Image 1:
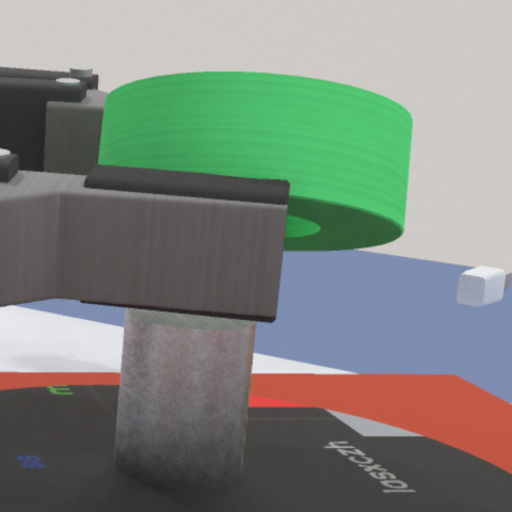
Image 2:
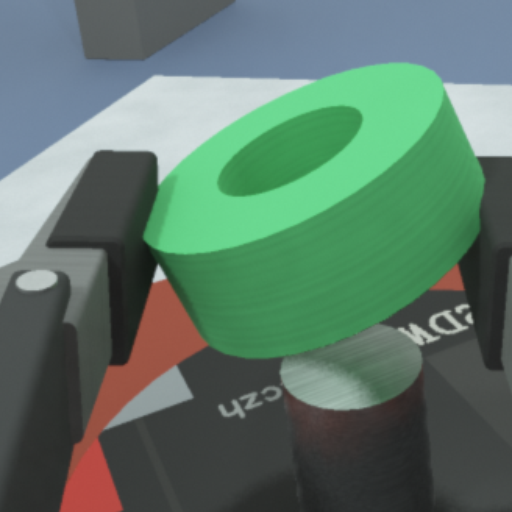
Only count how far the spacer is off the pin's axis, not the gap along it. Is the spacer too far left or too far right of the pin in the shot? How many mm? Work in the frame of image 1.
Right, 7.3 mm

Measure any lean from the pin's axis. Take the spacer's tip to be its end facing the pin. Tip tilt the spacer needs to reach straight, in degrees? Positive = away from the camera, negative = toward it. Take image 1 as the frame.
+18.8°

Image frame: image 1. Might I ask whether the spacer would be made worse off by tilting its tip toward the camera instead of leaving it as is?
Yes
